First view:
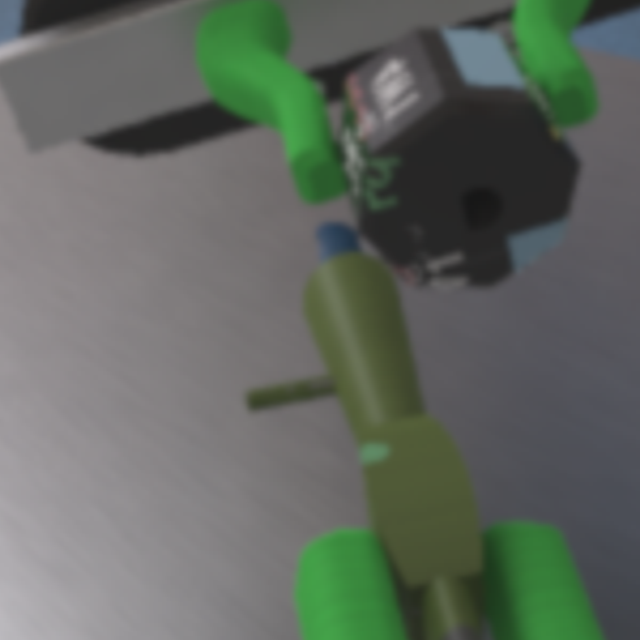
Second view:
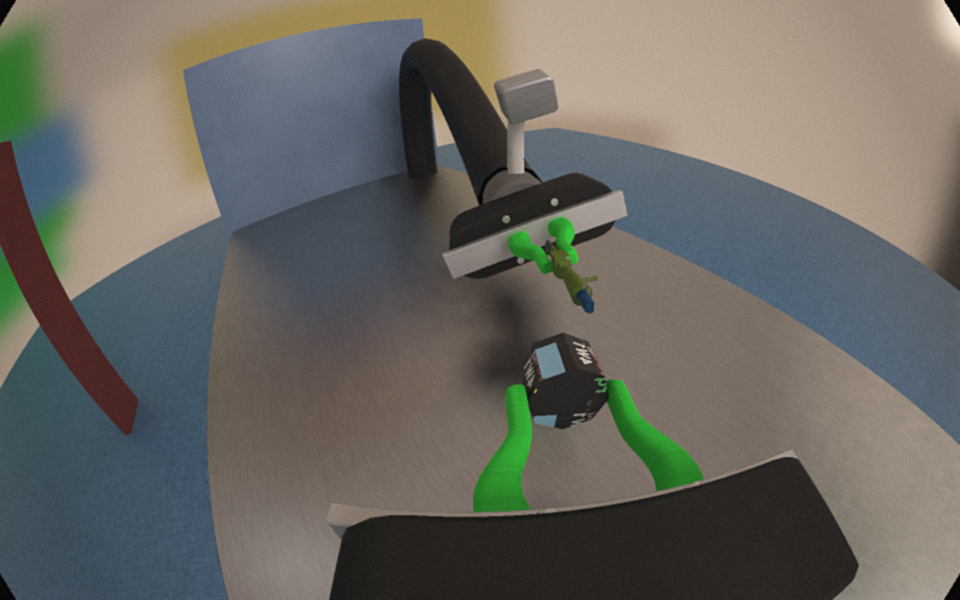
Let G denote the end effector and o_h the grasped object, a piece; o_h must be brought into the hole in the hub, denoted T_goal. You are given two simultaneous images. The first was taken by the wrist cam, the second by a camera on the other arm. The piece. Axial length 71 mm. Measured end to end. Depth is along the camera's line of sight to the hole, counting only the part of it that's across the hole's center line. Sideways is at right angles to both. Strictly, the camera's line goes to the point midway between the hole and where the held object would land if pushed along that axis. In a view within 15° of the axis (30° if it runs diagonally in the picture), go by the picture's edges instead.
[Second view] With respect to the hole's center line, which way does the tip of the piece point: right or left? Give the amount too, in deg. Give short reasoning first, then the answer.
Tip at (590, 308)
50 mm back along its center line: (558, 260)
If it were straight, that would be at (562, 262)
The difference has a component of 3.5 px left
At about 1.84 px/mm, that's 3.5 / 1.84 = 1.9 mm
Its tail end leans asin(1.9 / 50) = 2° that way, so its tip points right
=> 2° right
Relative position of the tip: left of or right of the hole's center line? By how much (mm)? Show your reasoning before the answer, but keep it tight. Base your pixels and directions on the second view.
Tip at (590, 308), hole at (555, 364)
Gap along the axis ≈ 18.4 mm
Pushed straight in, it lands at (605, 332)
Its miss has a component of 58.6 px right
Scale that way ≈ 2.67 px/mm
Offset = 58.6 / 2.67 = 21.9 mm
=> 21.9 mm right
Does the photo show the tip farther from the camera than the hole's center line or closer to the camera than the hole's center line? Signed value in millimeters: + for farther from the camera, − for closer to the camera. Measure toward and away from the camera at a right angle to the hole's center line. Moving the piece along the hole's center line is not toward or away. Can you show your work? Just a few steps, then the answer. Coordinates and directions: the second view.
The second view: tip at (590, 308), hole at (555, 364)
The first view: tip at (332, 242), hole at (478, 208)
Let g be the gap along the axis, d the offset away from the second view's camera, and s the offset to the right in the second view
s ≈ 21.9 mm
In the second view it looks 17.2 mm out along the axis: 0.66 g - 0.75 d + 0.1 s = 17.2
In the first view it looks -2.4 mm out along the axis: 0.57 g + 0.68 d - 0.46 s = -2.4
Solving: g = 18.2 mm, d = -4.0 mm
=> -4.0
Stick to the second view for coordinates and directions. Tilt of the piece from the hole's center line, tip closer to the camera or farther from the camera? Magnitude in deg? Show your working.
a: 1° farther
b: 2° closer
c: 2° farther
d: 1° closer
Tip at (590, 308)
50 mm back along its center line: (558, 260)
If it were straight, that would be at (562, 262)
The difference has a component of 3.6 px closer to the camera
At about 1.68 px/mm, that's 3.6 / 1.68 = 2.1 mm
Its tail end leans asin(2.1 / 50) = 2° that way, so its tip points farther from the camera
=> c
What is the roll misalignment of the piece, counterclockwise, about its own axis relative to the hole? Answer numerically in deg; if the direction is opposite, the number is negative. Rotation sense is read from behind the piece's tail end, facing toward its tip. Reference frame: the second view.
-8
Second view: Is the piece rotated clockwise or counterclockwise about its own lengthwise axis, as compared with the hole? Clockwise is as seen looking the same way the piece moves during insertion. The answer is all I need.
clockwise
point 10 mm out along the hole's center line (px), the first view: (496, 254)
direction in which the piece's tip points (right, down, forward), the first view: [0.00, -0.45, 0.89]
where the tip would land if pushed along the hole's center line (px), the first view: (312, 156)
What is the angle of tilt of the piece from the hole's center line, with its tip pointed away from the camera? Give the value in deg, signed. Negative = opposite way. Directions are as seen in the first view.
1
